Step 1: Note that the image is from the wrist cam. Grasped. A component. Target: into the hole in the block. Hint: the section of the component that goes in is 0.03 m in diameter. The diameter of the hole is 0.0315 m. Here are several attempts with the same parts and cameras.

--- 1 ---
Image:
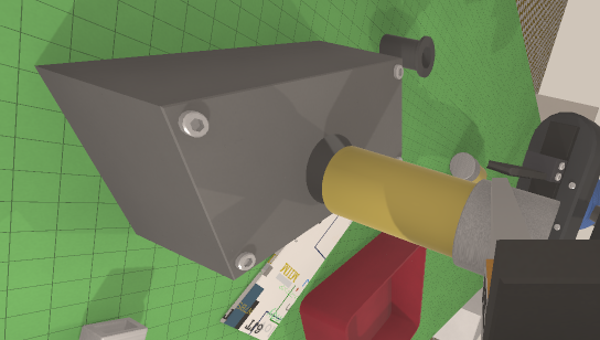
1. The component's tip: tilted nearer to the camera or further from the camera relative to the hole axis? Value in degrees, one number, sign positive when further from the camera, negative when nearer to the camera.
0.0
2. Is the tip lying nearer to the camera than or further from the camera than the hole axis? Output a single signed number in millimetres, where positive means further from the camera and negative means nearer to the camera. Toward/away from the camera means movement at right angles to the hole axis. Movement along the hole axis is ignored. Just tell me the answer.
-3.4
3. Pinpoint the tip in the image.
(347, 181)
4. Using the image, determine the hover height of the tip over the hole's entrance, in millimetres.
11.0

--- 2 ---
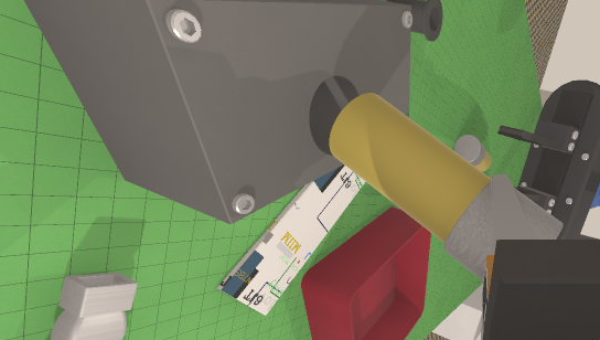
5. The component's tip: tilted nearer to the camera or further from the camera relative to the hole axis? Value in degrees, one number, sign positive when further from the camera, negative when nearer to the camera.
-2.2
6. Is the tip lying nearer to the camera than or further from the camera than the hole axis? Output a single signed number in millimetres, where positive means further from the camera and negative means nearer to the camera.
-2.0
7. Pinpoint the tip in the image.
(358, 128)
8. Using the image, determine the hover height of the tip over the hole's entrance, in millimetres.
12.0

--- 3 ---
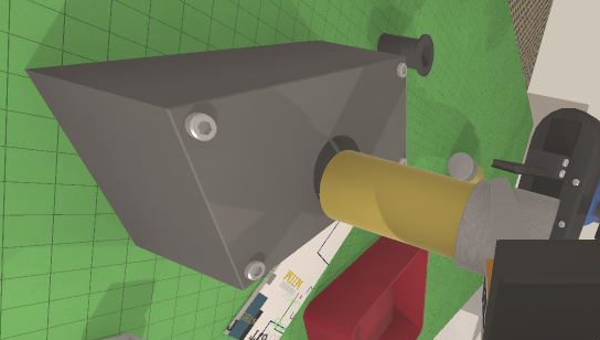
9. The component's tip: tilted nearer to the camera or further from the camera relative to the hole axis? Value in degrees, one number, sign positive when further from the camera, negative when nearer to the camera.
0.0
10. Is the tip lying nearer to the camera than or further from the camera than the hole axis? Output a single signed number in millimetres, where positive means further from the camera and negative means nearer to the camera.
-1.5
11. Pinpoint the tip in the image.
(344, 185)
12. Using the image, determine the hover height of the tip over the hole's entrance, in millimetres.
4.8

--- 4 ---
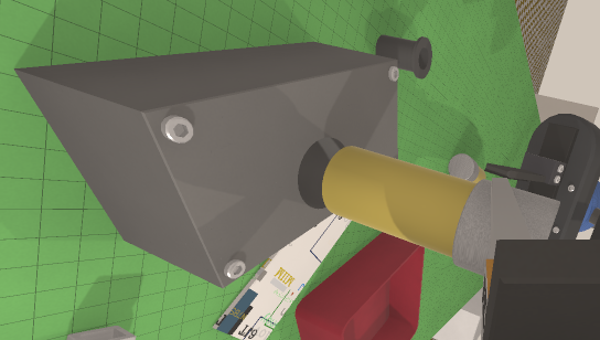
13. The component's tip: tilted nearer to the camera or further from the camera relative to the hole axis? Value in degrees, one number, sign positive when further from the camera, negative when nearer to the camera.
0.0
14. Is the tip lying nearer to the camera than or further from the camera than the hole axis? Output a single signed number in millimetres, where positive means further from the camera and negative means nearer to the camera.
0.0
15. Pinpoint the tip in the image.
(347, 181)
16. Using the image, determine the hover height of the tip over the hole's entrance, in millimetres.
11.1

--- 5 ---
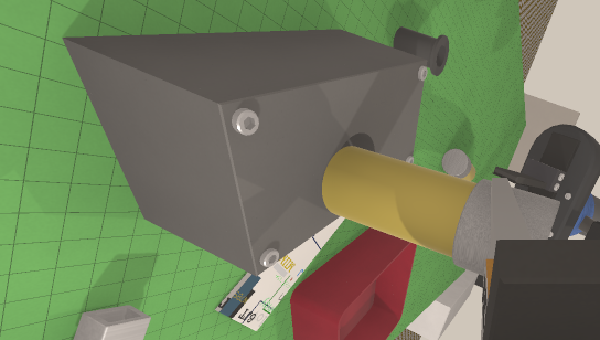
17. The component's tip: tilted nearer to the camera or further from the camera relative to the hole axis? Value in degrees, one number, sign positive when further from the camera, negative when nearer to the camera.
5.2
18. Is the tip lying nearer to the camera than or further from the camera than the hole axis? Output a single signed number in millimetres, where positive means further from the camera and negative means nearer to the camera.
-4.9
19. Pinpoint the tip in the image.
(347, 181)
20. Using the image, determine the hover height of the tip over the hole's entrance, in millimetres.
1.9

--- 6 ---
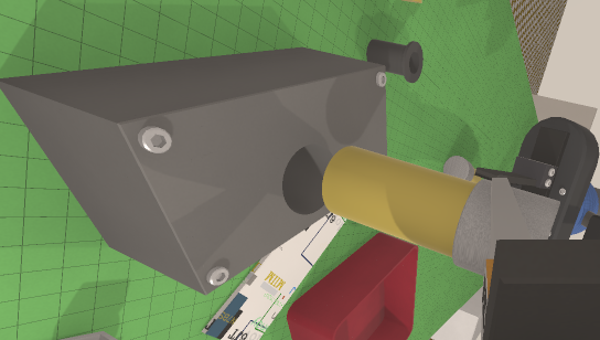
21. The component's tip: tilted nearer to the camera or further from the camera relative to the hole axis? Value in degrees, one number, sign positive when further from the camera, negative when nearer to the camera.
0.0
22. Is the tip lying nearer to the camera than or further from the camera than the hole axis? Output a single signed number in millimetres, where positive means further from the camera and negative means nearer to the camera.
0.8
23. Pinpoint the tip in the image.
(347, 181)
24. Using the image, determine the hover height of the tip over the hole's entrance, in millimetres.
16.3

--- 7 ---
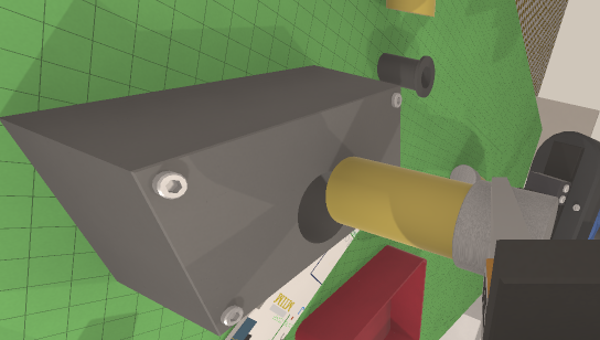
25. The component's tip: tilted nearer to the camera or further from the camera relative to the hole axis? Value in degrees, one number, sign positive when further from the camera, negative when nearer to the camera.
3.8
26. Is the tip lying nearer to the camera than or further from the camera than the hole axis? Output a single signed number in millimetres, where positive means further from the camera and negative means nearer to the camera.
7.2
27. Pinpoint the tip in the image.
(351, 191)
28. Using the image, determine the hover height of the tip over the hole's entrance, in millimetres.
3.1

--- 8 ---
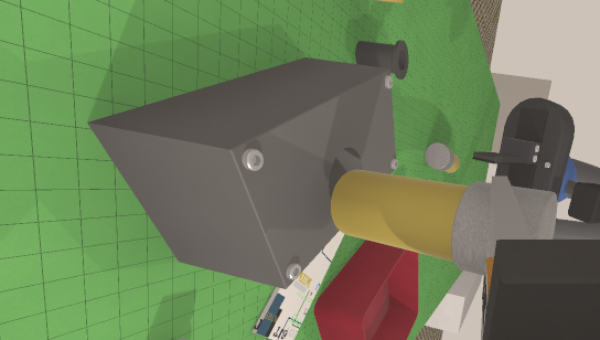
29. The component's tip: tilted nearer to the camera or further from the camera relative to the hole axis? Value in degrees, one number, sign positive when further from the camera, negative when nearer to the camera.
13.8
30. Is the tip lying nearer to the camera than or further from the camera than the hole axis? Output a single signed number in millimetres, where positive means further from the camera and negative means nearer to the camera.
-11.5
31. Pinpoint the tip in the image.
(356, 203)
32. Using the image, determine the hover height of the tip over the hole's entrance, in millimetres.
12.4
